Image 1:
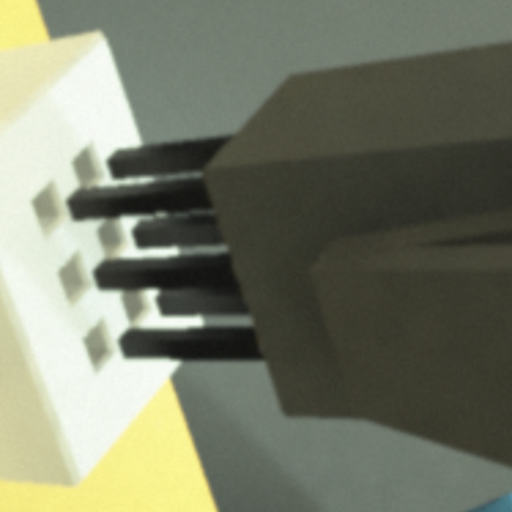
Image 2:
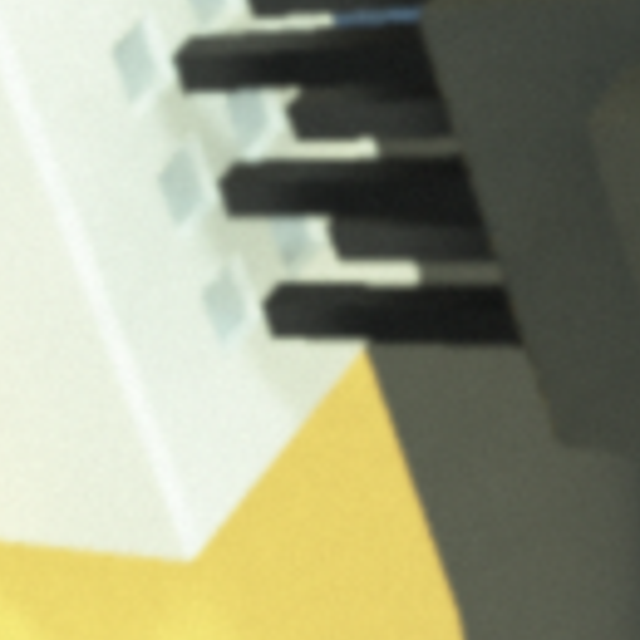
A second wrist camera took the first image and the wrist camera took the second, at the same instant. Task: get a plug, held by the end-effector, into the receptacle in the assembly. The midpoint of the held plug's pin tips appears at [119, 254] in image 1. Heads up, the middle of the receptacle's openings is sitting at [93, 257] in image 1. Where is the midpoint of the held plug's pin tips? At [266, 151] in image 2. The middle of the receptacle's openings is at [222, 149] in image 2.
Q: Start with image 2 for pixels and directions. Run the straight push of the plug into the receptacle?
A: Yes. It's lined up and straight, so slide it straight in.
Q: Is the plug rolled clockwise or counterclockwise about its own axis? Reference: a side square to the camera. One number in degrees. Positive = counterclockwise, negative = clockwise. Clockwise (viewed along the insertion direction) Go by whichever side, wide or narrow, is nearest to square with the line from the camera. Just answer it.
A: 31
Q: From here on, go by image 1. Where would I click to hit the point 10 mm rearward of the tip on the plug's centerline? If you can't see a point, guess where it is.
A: [295, 244]
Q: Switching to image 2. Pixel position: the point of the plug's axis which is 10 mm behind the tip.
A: [581, 142]
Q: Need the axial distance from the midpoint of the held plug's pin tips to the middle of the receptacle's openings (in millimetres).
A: 1.6 mm
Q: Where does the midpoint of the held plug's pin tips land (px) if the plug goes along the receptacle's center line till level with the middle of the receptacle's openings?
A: [221, 152]
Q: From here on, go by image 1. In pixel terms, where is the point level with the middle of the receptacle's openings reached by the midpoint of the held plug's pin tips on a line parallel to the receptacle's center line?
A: [94, 255]
